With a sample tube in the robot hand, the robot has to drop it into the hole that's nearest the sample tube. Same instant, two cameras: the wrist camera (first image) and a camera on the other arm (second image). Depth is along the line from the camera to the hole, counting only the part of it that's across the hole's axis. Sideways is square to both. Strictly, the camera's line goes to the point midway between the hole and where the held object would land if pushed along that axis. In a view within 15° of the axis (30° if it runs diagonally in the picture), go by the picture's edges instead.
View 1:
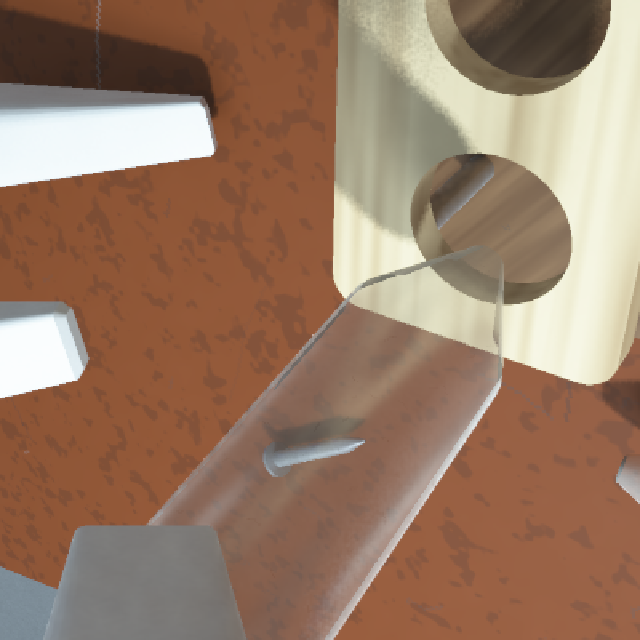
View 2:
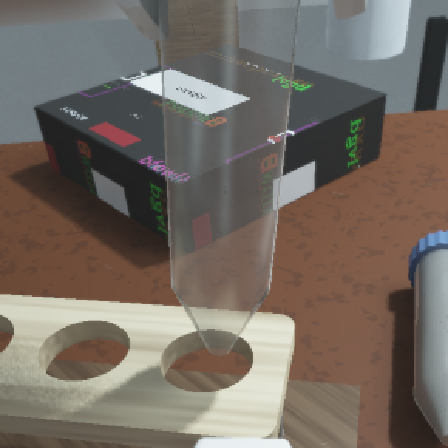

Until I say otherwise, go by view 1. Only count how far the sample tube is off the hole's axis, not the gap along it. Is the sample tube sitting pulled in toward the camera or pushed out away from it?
Pushed out away from the camera, 2.1 mm.

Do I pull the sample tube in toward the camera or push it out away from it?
Pull it in toward the camera, 2.1 mm.

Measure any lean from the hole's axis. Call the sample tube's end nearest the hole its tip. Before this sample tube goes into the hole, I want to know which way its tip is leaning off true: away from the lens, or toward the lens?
Toward the lens

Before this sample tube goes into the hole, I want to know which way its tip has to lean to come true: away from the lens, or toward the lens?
Away from the lens

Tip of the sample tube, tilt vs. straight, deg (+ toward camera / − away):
5.4°

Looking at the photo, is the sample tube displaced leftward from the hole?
No

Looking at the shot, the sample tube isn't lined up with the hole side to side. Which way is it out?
Right

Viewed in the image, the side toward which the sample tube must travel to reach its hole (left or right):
Left
